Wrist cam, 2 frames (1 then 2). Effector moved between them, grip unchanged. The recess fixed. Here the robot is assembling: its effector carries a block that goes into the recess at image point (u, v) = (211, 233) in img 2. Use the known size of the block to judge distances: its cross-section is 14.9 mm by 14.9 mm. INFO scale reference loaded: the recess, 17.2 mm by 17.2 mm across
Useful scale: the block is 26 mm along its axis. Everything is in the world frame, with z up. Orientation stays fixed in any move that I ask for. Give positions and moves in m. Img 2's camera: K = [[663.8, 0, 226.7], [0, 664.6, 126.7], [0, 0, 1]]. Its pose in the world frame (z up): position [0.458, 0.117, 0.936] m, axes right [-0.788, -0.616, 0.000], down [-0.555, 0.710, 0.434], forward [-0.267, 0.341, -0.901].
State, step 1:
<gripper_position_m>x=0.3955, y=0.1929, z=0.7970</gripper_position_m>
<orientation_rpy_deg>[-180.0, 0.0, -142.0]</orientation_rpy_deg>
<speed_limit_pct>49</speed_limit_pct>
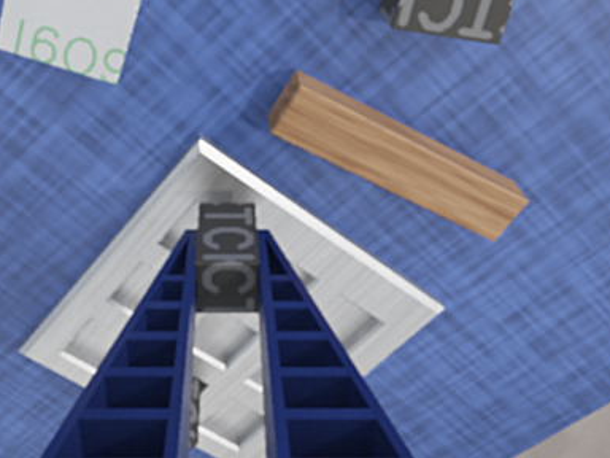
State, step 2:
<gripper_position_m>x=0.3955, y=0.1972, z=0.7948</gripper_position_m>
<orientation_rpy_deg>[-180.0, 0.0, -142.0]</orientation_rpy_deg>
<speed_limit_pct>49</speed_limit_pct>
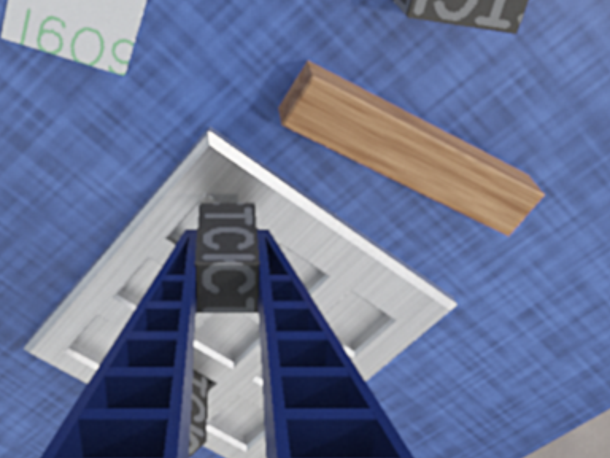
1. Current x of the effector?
0.3955

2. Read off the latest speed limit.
49%

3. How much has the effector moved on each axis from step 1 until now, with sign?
x=0.0000, y=0.0043, z=-0.0022
